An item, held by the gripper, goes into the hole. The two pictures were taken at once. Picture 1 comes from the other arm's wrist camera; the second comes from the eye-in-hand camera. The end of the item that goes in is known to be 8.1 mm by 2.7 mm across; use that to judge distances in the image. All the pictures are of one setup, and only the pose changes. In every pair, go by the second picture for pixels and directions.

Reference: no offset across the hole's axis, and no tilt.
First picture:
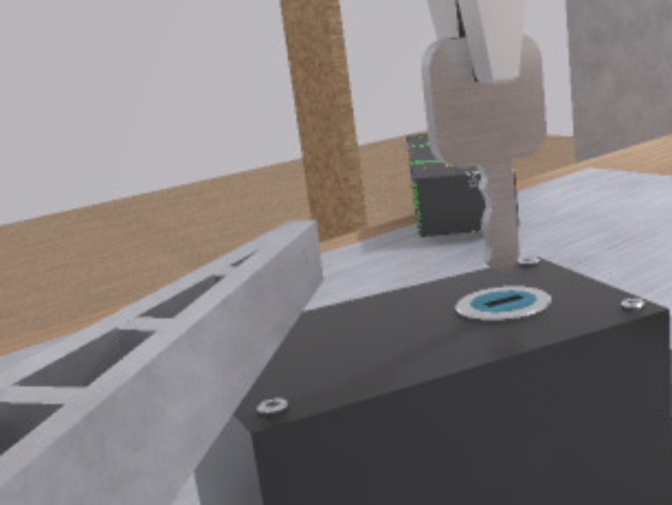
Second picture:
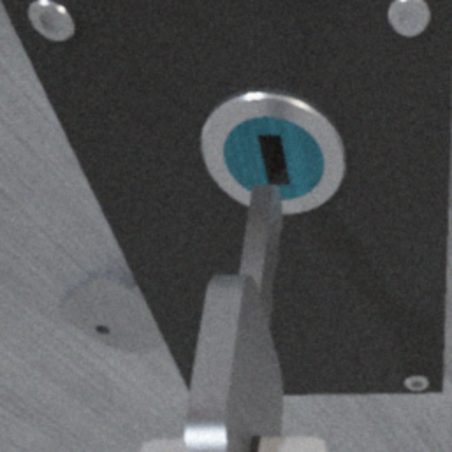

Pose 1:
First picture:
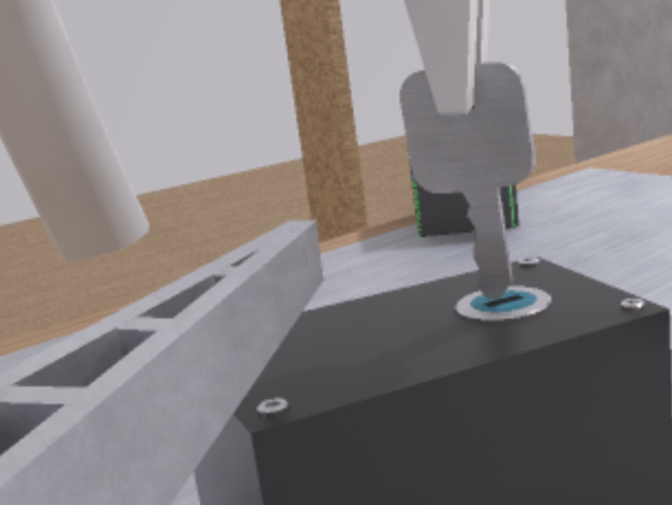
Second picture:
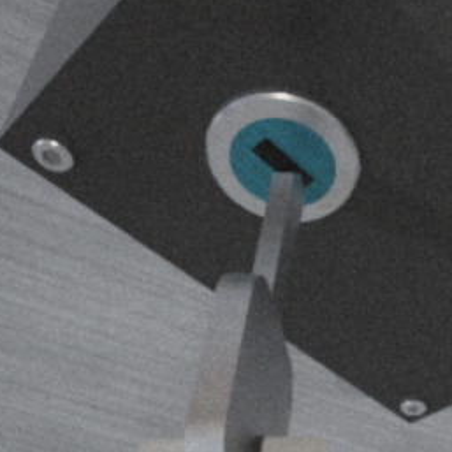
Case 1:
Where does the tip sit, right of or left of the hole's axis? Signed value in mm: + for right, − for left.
1
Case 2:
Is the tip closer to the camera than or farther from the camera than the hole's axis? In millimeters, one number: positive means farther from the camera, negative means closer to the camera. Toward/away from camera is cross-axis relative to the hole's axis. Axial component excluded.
1
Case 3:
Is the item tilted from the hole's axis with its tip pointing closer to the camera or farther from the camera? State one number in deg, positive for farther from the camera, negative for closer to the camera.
-5
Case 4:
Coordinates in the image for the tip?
(292, 180)
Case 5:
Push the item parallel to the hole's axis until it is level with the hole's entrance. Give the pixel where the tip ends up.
(292, 174)

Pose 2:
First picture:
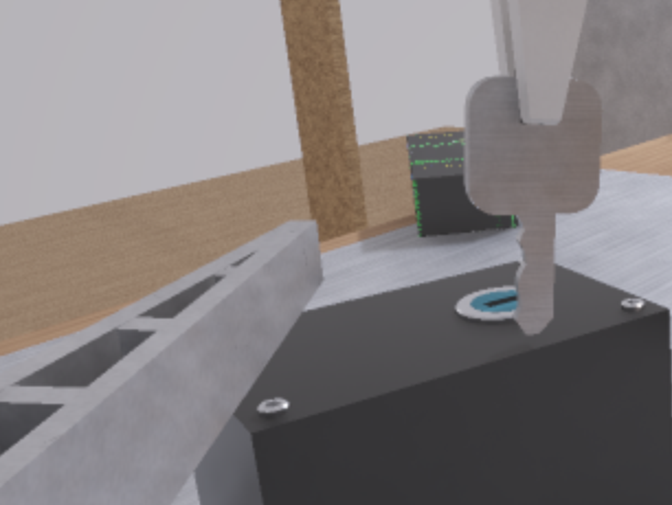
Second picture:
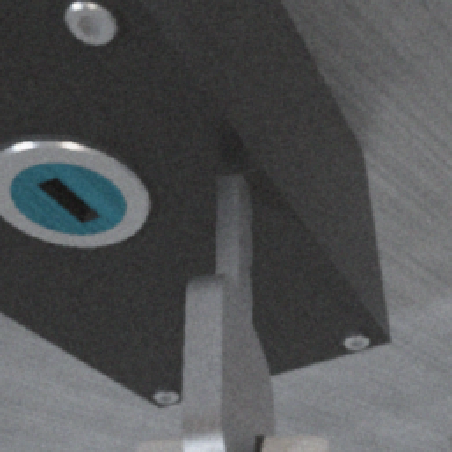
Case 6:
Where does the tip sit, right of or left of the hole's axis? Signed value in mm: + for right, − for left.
21
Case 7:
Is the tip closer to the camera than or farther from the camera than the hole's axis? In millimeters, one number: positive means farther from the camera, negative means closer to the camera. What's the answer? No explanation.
-7
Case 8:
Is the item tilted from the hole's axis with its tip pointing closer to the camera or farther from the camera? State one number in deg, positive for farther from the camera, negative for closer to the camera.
5
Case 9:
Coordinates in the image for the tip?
(236, 183)
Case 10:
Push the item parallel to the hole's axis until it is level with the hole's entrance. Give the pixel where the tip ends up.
(236, 180)

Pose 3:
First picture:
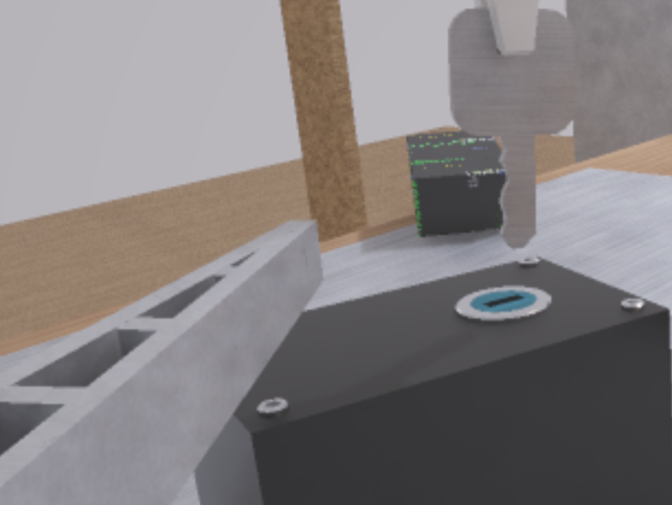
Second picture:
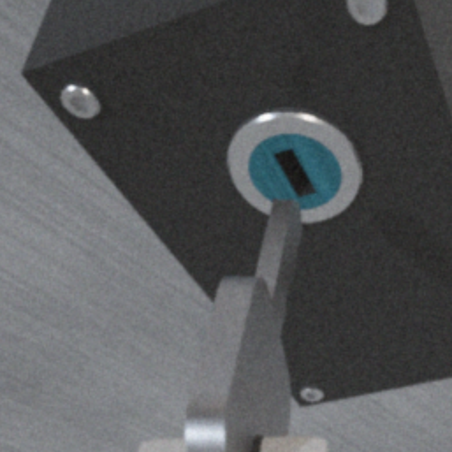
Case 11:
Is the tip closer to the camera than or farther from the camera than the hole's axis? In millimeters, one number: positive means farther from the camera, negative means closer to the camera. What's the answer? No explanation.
-4
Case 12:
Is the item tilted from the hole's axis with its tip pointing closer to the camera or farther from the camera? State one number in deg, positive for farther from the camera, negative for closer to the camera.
3
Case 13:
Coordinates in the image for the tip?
(290, 209)
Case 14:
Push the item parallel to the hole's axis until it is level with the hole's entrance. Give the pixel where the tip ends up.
(296, 154)
